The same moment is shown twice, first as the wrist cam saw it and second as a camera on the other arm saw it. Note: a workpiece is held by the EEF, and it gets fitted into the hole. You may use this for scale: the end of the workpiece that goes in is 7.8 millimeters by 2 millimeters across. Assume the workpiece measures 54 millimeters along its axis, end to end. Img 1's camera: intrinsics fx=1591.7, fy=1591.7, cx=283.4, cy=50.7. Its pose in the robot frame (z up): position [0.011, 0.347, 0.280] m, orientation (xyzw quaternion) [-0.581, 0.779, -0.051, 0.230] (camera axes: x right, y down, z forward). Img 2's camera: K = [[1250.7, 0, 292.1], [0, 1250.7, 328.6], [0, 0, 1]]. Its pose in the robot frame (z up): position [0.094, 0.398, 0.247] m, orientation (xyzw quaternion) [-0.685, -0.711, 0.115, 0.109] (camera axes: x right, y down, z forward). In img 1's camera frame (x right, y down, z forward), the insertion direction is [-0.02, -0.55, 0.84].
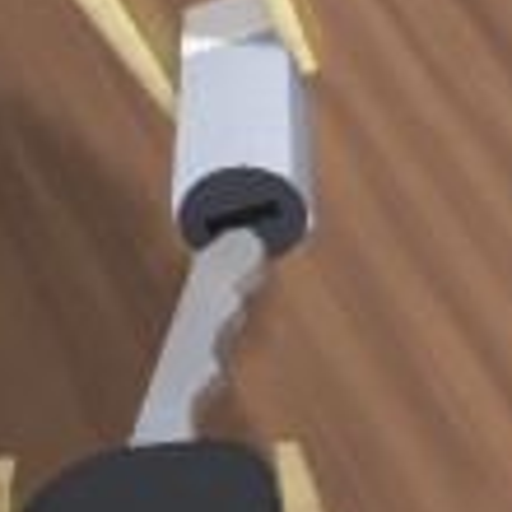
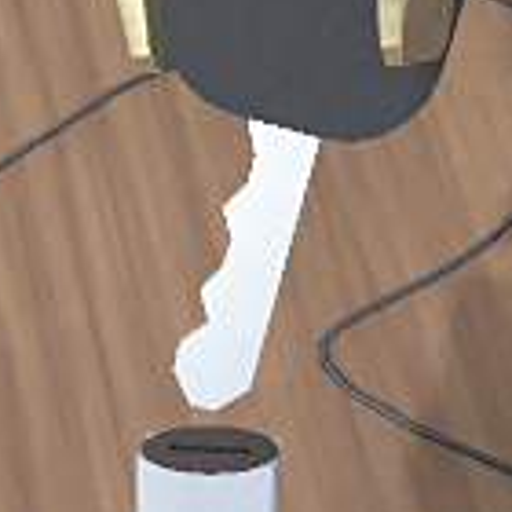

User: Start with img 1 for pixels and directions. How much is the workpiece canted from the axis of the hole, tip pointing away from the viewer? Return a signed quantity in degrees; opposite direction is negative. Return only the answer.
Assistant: -5
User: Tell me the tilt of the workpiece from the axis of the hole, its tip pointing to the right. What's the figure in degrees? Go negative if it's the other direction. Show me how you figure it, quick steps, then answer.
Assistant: Tip at (241, 236)
30 mm back along its center line: (164, 470)
If it were straight, that would be at (240, 458)
The difference has a component of 75.9 px to the left
At about 11.42 px/mm, that's 75.9 / 11.42 = 6.6 mm
Its tail end leans asin(6.6 / 30) = 13° that way, so its tip points to the right
Answer: 13
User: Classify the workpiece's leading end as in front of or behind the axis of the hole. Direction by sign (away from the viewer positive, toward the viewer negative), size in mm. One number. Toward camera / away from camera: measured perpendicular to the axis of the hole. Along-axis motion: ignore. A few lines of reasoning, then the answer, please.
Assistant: Img 1: tip at (241, 236), hole at (242, 217)
Img 2: tip at (203, 404), hole at (210, 449)
Let g be the gap along the axis, d the offset away from img 1's camera, and s the offset to the right in img 1
s ≈ -0.1 mm
In img 1 it looks 1.9 mm out along the axis: 0.63 g + 0.78 d = 1.9
In img 2 it looks 4.3 mm out along the axis: 0.94 g + 0.31 d + 0.16 s = 4.3
Solving: g = 5.2 mm, d = -1.7 mm
Answer: -1.7
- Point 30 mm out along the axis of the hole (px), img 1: (241, 428)
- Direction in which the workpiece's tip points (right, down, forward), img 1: [0.20, -0.60, 0.77]
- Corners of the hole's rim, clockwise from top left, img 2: (171, 442), (252, 446), (250, 455), (167, 451)
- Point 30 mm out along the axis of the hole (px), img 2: (214, 149)
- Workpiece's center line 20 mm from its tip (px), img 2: (255, 209)
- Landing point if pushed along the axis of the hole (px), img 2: (202, 454)
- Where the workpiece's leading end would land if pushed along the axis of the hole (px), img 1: (241, 204)
